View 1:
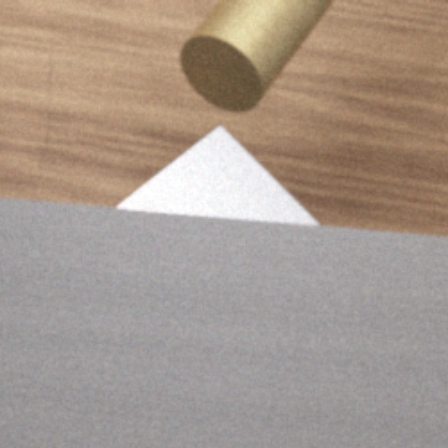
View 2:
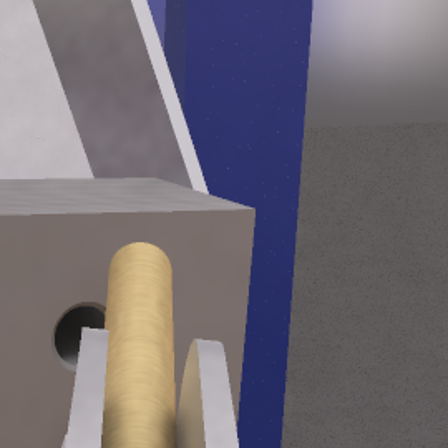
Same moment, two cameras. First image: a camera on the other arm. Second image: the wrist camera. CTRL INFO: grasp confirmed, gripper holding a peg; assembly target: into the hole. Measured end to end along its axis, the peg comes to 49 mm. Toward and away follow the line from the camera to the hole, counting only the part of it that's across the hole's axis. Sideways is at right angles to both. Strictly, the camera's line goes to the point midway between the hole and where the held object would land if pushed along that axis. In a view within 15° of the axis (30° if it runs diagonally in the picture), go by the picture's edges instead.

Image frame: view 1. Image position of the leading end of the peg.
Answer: (220, 74)
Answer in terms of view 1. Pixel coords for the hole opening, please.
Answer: (197, 296)
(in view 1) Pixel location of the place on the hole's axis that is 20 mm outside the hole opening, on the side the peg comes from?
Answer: (214, 66)
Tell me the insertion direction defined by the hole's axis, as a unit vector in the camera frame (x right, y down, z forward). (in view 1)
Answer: [-0.07, 0.96, -0.27]
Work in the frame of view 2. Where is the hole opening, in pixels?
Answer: (85, 337)
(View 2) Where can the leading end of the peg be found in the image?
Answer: (140, 271)
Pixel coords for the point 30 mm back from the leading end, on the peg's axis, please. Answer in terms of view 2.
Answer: (136, 403)
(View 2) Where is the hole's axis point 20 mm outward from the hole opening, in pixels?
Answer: (164, 383)
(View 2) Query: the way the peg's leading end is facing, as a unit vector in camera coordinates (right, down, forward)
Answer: [0.02, -0.47, 0.88]
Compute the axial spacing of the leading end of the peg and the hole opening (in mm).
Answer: 13.1 mm
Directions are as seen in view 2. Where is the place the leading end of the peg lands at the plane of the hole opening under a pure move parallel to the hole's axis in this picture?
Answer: (89, 248)
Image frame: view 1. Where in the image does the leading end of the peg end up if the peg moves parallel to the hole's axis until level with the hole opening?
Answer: (209, 241)
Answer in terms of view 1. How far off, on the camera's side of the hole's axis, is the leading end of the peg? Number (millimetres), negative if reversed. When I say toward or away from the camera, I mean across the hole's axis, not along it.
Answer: 10.8
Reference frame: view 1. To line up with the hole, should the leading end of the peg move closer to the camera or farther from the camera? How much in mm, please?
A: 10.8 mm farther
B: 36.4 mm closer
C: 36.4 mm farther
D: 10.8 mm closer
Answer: A
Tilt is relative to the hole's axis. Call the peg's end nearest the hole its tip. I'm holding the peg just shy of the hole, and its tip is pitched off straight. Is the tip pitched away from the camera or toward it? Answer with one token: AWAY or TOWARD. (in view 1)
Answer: TOWARD
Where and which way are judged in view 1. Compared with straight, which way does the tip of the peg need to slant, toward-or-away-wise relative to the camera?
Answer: Away from the camera
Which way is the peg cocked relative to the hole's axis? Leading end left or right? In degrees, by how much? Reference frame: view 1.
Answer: left, 26 degrees
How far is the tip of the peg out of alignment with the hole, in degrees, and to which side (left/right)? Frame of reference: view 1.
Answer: 26 degrees, left
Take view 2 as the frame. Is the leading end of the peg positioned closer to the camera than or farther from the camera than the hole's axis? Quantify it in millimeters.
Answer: closer, 5.0 mm
